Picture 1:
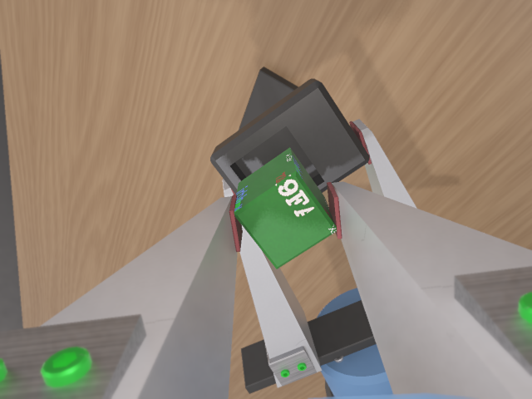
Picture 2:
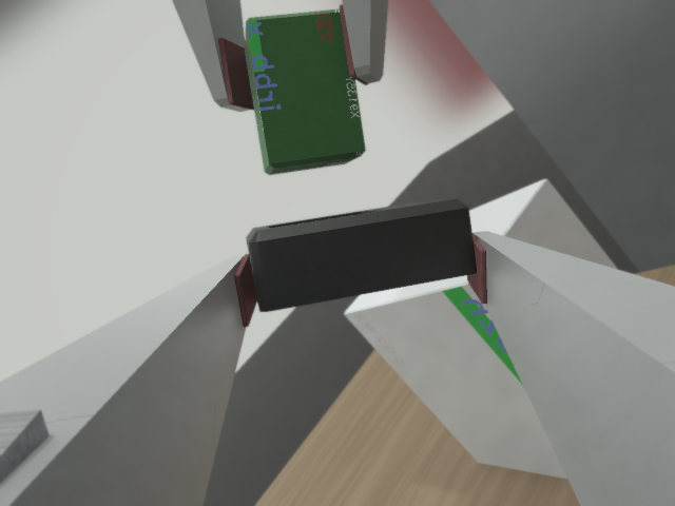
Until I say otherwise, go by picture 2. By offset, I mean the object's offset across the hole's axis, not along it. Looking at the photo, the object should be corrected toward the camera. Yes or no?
No
